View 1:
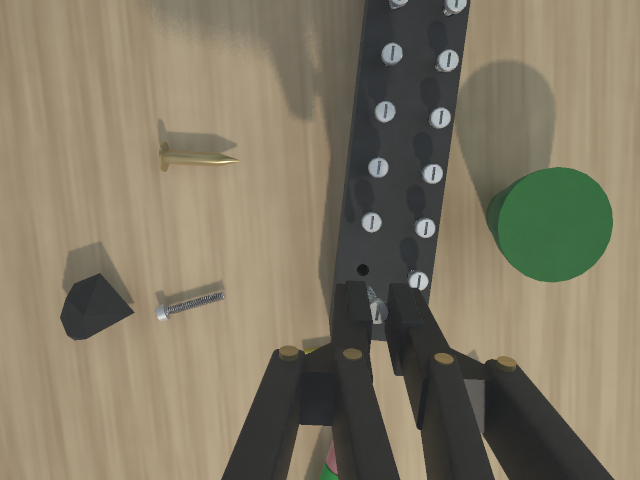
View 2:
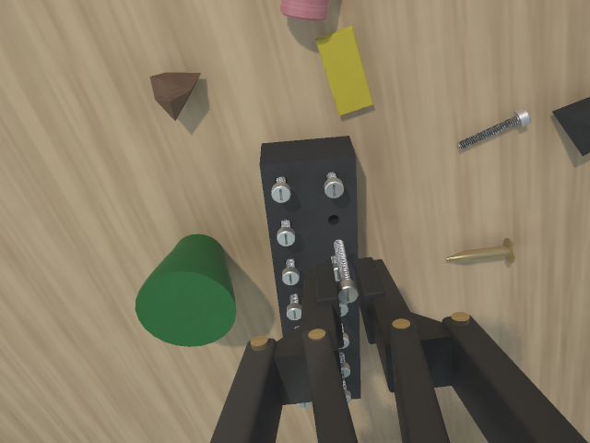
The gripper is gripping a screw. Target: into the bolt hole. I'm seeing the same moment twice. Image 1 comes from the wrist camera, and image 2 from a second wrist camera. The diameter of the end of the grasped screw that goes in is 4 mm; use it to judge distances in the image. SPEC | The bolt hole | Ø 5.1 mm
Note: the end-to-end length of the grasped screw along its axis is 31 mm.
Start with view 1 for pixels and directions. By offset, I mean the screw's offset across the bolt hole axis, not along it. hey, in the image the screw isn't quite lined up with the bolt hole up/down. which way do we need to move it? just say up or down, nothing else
up
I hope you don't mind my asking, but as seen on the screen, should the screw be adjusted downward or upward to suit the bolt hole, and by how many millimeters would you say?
Upward, 3.4 mm
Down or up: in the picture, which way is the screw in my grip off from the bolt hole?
down
